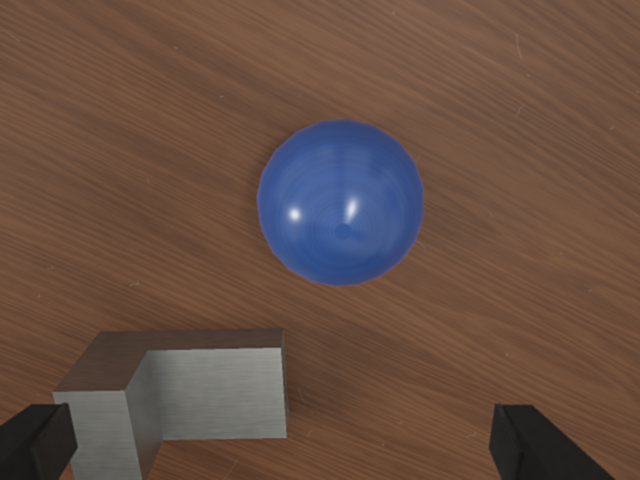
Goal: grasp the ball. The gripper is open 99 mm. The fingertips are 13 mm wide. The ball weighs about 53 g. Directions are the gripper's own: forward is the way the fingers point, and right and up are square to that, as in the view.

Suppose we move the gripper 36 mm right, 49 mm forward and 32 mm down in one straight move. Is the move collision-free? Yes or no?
Yes

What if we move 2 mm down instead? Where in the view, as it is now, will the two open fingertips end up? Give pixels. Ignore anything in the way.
(75, 432) and (489, 433)

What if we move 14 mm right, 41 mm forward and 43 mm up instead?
(161, 203) and (513, 202)
